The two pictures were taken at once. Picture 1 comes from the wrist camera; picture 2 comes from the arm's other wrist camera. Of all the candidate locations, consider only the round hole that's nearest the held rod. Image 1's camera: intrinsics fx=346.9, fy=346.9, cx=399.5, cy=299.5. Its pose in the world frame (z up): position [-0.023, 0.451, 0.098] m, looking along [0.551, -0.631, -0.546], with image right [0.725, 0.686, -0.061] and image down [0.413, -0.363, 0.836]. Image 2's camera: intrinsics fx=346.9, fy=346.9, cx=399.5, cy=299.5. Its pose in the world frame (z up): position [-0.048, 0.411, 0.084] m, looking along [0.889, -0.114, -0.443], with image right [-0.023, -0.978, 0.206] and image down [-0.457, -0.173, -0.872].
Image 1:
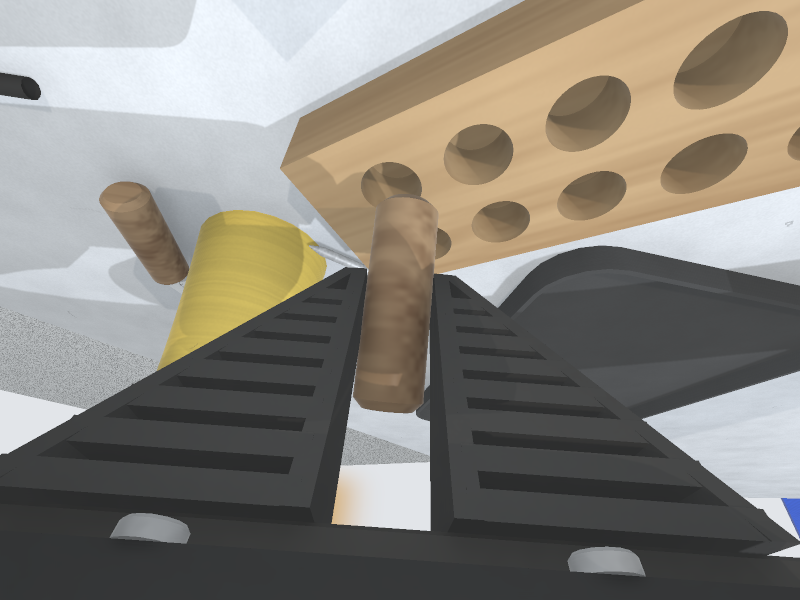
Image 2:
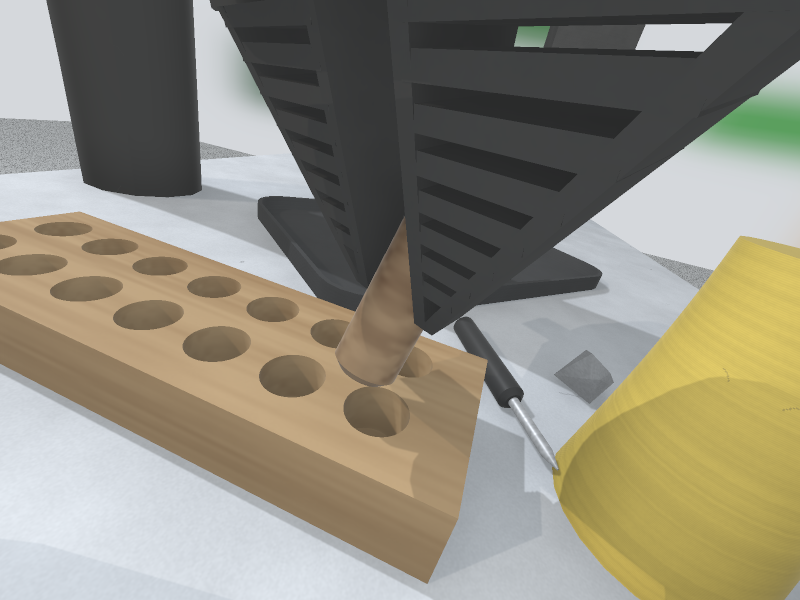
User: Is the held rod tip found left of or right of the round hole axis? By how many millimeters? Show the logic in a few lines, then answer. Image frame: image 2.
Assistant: Tip at (361, 371), round hole at (377, 409)
Gap along the axis ≈ 9.3 mm
Pushed straight in, it lands at (355, 402)
Its miss has a component of 22.7 px left
Scale that way ≈ 4.18 px/mm
Offset = 22.7 / 4.18 = 5.4 mm
Answer: left, 5.4 mm
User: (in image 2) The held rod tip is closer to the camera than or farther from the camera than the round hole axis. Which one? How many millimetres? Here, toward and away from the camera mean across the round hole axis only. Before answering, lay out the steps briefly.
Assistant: Image 2: tip at (361, 371), round hole at (377, 409)
Image 1: tip at (407, 205), round hole at (391, 188)
Let g be the gap along the axis, d the offset away from image 2's camera, and s the offset to the right in image 2
s ≈ -5.4 mm
In image 2 it looks 7.2 mm out along the axis: 0.72 g + 0.7 d + 0.03 s = 7.2
In image 1 it looks 4.4 mm across the axis (right is positive): 0.74 d - 0.68 s = 4.4
Solving: g = 9.3 mm, d = 1.0 mm
Answer: farther, 1.0 mm
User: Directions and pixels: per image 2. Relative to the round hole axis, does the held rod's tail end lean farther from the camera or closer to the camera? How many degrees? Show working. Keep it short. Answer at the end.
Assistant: If it were straight, the held rod would be seen about 51° from end-on
It's seen about 66° from end-on
Its tail end leans 66 - 51 = 15° farther from the camera, so its tip points closer to the camera
Answer: farther, 15°
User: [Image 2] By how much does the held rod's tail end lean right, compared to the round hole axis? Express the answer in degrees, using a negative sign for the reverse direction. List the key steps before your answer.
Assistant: Tip at (361, 371)
20 mm back along its center line: (402, 296)
If it were straight, that would be at (377, 294)
The difference has a component of 24.9 px right
At about 4.76 px/mm, that's 24.9 / 4.76 = 5.2 mm
Its tail end leans asin(5.2 / 20) = 15° that way, so its tip points left
Answer: 15
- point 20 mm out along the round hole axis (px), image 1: (384, 245)
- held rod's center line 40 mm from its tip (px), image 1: (390, 374)
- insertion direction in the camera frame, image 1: [0.06, -0.84, 0.55]
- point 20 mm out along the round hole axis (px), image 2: (393, 341)
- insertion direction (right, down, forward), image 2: [-0.21, 0.87, 0.44]
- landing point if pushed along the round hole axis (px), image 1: (409, 180)
